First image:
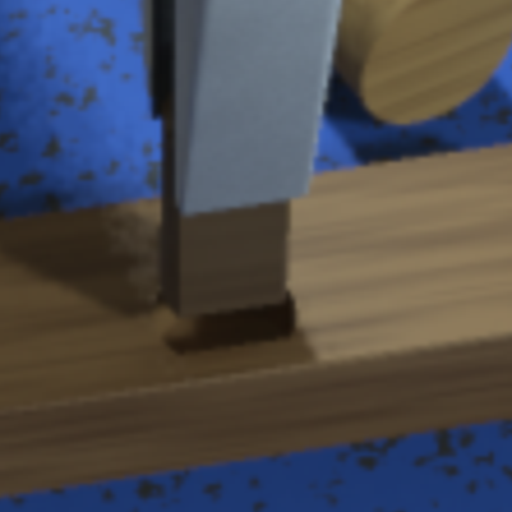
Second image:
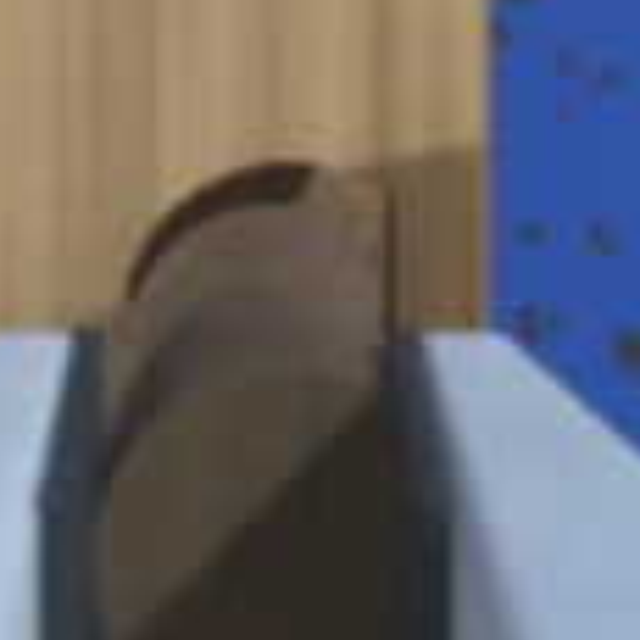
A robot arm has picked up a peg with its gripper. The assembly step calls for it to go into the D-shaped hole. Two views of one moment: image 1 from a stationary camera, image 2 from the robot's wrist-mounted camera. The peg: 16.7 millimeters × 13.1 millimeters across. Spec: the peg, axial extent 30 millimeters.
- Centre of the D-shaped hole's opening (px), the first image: (225, 313)
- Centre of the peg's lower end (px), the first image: (223, 284)
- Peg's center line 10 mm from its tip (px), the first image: (224, 230)
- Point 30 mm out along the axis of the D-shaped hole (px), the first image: (229, 151)
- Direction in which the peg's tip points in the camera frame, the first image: [0.04, 0.56, 0.82]
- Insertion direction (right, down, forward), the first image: [0.04, 0.57, 0.82]
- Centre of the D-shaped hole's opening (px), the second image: (289, 331)
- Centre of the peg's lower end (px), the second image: (276, 359)
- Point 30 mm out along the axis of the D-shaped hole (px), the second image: (300, 517)
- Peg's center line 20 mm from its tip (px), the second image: (281, 482)
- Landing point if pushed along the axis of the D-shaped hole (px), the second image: (275, 333)
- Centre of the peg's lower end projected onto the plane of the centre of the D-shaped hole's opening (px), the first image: (222, 309)
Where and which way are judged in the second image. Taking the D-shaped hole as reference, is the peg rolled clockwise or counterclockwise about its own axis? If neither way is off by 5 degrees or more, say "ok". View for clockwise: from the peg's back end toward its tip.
ok
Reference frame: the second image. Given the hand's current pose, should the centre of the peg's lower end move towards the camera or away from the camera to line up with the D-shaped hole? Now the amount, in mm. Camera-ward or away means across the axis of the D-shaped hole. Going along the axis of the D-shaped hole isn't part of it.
0.1 mm towards
